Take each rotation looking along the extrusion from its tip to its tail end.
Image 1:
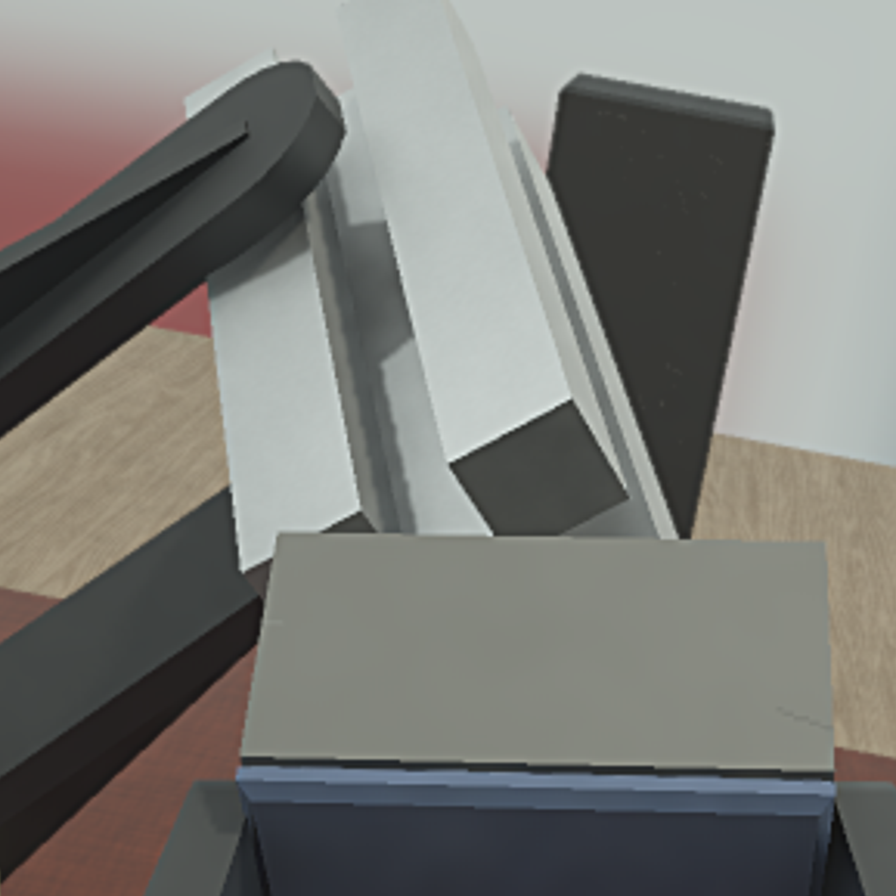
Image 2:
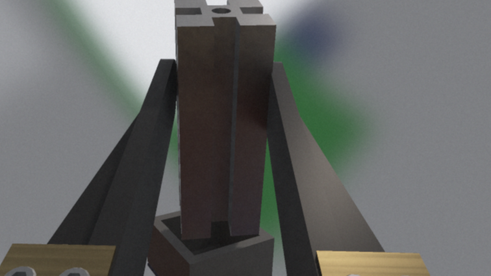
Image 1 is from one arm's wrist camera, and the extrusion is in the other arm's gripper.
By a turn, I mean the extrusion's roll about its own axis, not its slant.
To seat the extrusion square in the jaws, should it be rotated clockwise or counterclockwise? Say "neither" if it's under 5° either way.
Counterclockwise
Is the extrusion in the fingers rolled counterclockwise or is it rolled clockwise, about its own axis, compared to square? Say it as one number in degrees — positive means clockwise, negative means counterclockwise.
8
